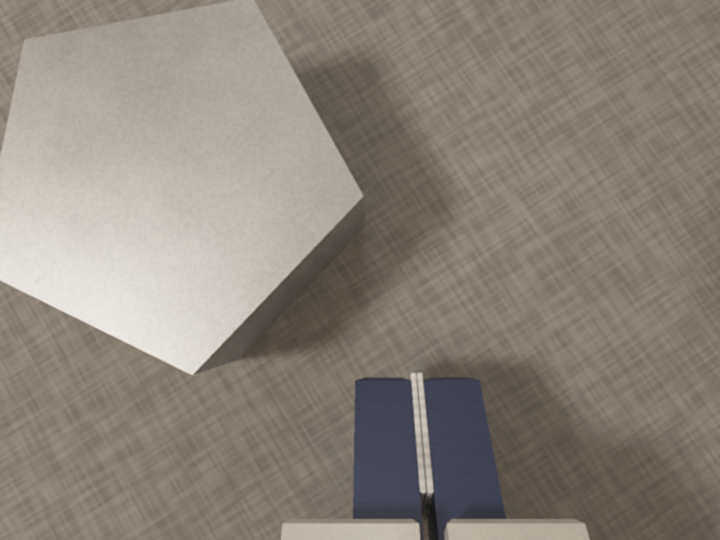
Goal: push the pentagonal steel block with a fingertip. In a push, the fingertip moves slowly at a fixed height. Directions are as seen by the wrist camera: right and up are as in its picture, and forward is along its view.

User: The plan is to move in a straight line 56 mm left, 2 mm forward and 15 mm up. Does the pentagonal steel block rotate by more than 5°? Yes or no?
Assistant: Yes

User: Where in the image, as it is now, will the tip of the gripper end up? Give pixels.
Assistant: [164, 320]

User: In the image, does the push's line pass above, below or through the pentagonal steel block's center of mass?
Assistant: Below it
